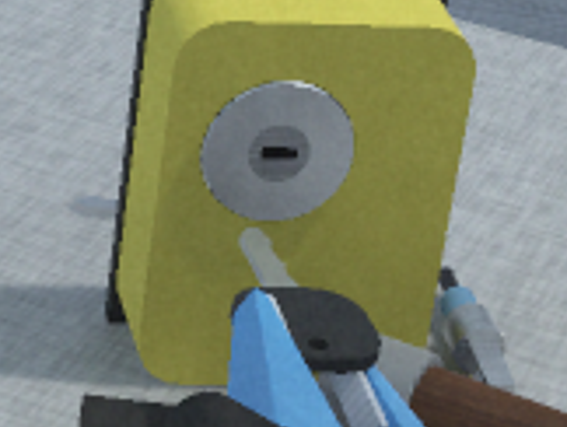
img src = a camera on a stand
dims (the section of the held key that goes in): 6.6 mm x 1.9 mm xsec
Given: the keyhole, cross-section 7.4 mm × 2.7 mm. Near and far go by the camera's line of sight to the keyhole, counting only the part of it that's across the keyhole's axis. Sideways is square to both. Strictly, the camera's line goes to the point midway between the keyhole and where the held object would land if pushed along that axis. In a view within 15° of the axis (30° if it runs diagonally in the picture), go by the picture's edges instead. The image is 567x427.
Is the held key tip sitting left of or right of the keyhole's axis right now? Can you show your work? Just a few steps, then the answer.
Tip at (252, 231), keyhole at (279, 153)
Gap along the axis ≈ 23.0 mm
Pushed straight in, it lands at (227, 175)
Its miss has a component of 55.6 px left
Scale that way ≈ 5.07 px/mm
Offset = 55.6 / 5.07 = 11.0 mm
Final answer: Left

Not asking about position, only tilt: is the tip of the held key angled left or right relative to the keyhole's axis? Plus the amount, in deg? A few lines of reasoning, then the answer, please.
Tip at (252, 231)
30 mm back along its center line: (295, 311)
If it were straight, that would be at (287, 312)
The difference has a component of 8.2 px right
At about 5.55 px/mm, that's 8.2 / 5.55 = 1.5 mm
Its tail end leans asin(1.5 / 30) = 3° that way, so its tip points left
Final answer: Left, 3°

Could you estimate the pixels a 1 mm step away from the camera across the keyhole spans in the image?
4.4

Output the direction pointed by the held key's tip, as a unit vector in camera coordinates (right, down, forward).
[-0.24, -0.45, 0.86]

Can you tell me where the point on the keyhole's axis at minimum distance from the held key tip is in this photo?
(305, 209)

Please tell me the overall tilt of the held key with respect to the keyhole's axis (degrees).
3°
